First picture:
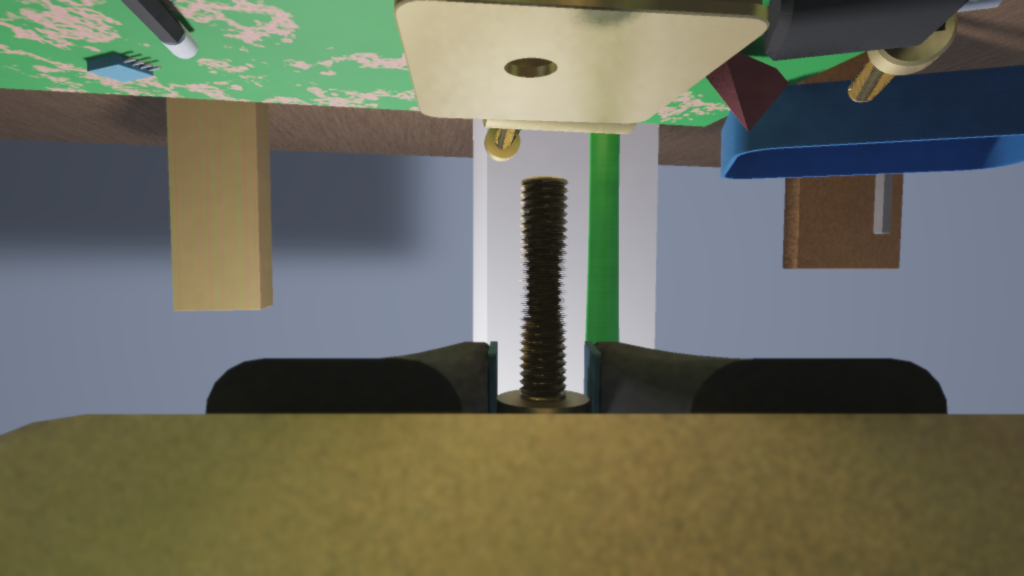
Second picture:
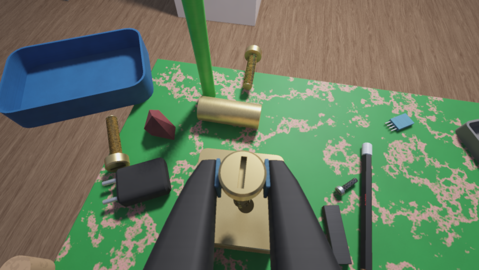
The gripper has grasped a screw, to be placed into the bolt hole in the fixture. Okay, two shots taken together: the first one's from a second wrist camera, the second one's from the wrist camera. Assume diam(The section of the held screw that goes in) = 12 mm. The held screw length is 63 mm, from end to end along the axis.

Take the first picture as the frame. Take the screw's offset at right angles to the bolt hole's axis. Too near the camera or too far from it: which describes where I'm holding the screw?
Too near the camera.
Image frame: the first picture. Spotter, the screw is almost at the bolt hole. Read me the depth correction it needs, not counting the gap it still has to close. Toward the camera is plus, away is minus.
-2.9 mm
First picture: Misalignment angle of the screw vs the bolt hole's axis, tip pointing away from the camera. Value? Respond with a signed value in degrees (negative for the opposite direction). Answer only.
3
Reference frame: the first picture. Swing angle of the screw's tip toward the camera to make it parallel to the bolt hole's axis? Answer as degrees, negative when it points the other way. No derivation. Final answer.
3
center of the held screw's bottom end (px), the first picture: [544, 180]
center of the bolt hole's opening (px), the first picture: [530, 68]
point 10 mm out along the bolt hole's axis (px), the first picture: [530, 109]
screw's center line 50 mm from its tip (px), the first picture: [542, 383]
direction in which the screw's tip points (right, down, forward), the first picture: [0.01, -1.00, 0.00]
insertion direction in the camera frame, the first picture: [0.00, -1.00, -0.06]
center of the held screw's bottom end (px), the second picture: [241, 199]
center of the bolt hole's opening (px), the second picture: [245, 204]
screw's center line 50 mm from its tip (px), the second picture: [242, 179]
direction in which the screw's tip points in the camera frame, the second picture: [0.00, 0.45, 0.89]
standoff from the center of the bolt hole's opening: 28.2 mm
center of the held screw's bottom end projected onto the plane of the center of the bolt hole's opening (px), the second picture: [241, 208]
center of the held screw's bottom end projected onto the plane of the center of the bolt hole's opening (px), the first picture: [545, 63]
